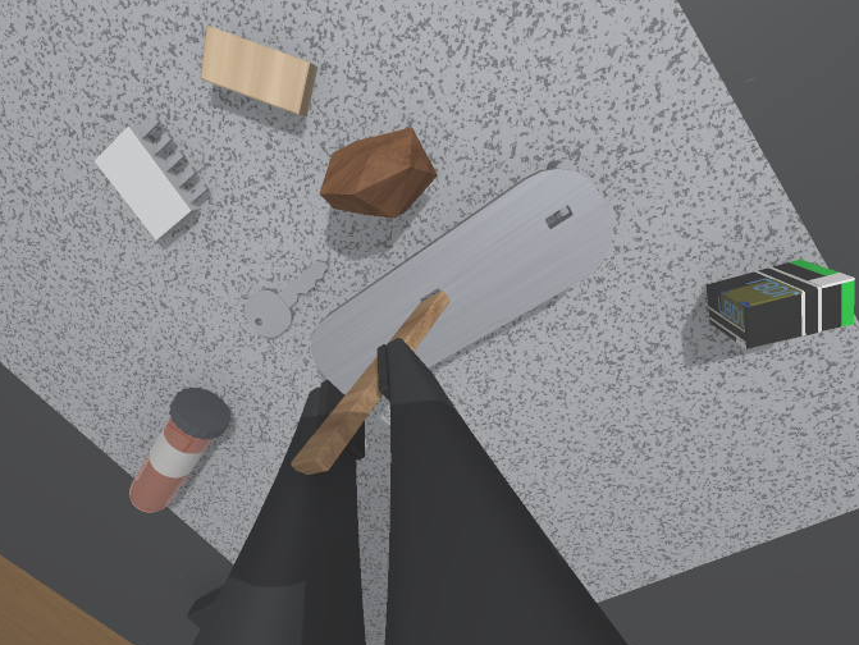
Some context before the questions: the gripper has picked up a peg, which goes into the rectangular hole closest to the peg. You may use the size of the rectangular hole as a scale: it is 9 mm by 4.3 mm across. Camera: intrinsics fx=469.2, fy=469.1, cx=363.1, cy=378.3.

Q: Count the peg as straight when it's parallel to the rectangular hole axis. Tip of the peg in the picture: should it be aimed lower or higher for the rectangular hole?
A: lower
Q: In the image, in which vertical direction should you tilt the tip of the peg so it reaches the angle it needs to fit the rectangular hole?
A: Down
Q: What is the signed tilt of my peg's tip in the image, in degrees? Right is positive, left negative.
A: 17.3°
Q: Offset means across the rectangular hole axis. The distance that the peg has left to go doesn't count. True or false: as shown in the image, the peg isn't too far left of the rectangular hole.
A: True
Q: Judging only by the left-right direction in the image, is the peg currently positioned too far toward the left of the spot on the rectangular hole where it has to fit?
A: No
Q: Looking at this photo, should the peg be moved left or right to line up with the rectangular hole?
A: It should be moved left.
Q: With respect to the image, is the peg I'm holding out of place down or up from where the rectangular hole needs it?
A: up
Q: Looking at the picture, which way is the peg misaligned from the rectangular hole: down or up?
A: Up
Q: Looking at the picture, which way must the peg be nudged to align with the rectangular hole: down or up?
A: Down
